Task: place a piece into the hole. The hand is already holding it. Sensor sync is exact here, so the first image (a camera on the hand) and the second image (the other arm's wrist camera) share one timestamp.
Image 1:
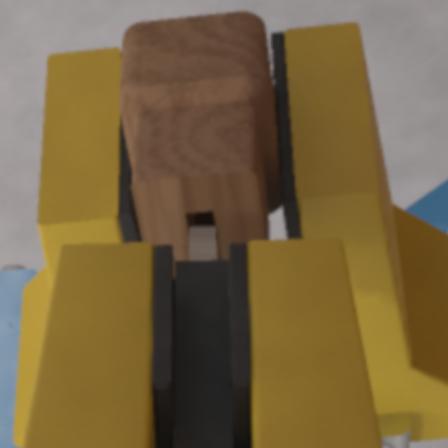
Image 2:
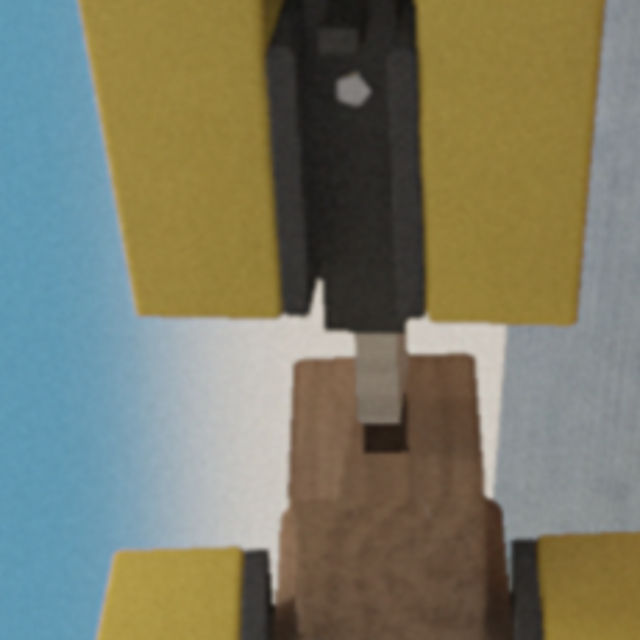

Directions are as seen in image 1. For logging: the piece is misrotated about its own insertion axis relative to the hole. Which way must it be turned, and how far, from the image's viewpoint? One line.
counterclockwise 6 degrees
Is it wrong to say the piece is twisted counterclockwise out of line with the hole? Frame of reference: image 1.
Yes
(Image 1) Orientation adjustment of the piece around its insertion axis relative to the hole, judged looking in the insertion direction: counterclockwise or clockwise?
counterclockwise
